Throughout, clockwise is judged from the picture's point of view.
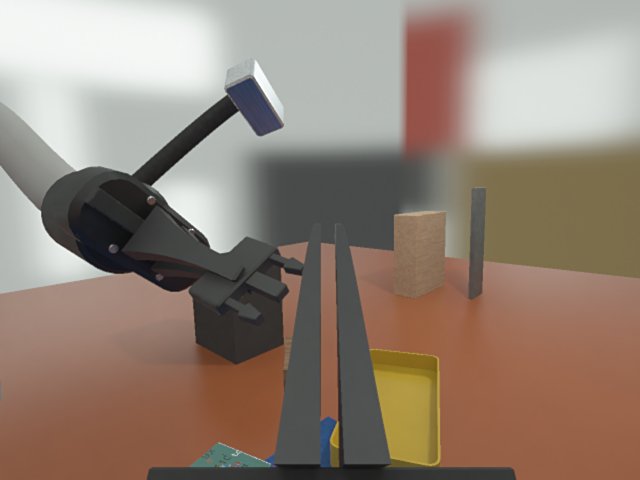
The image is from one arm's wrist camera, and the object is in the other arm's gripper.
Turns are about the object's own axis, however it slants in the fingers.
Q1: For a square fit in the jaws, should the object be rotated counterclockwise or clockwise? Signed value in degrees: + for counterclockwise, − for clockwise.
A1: 16.7
